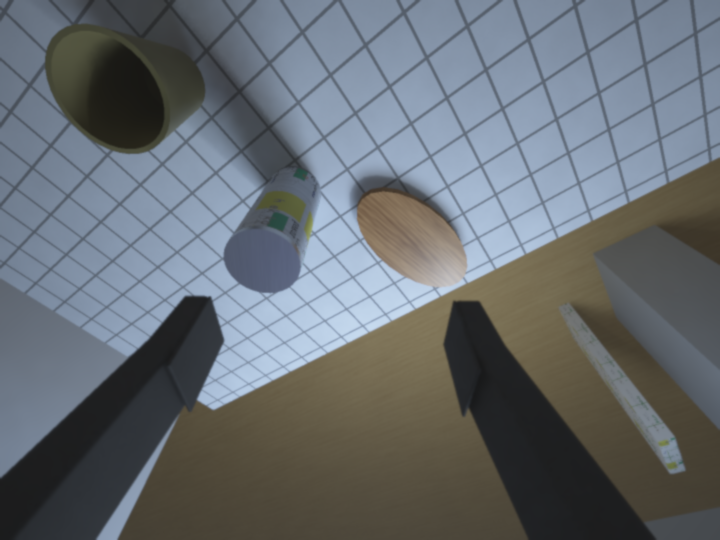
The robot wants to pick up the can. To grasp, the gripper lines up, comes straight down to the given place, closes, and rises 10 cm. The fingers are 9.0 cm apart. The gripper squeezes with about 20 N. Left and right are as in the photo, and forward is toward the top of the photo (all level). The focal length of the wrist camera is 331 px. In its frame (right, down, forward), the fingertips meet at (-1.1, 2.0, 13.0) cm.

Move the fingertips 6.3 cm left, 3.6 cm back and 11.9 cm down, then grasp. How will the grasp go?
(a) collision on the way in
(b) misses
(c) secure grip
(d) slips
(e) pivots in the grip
c
